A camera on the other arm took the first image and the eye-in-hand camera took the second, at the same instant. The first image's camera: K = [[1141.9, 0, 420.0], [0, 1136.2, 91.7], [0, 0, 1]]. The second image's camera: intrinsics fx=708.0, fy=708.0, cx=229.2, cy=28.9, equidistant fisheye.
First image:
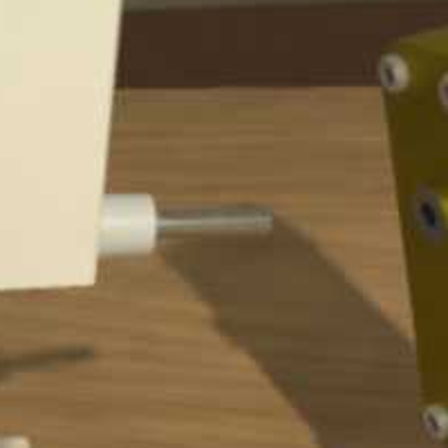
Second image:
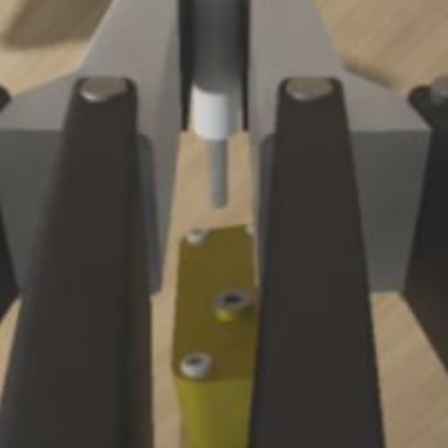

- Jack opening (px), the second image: [232, 299]
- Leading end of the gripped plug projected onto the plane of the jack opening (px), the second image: [235, 316]
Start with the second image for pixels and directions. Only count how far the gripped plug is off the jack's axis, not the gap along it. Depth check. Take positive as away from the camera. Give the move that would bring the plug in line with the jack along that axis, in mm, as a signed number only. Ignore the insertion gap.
+7.8
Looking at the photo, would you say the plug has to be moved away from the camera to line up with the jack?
Yes
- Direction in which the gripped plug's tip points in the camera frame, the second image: [0.00, 0.92, 0.38]
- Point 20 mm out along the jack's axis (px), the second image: [220, 219]
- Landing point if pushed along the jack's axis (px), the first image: [421, 168]
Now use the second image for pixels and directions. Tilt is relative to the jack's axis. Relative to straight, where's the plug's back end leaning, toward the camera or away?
It's leaning toward the camera.
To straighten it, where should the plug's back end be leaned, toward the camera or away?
It should be leaned away from the camera.
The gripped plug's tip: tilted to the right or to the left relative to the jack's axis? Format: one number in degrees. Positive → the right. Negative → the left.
-6
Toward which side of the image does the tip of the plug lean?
Left
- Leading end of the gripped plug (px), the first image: [271, 221]
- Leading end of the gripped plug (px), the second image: [218, 204]
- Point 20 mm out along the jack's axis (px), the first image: [318, 255]
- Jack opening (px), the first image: [428, 214]
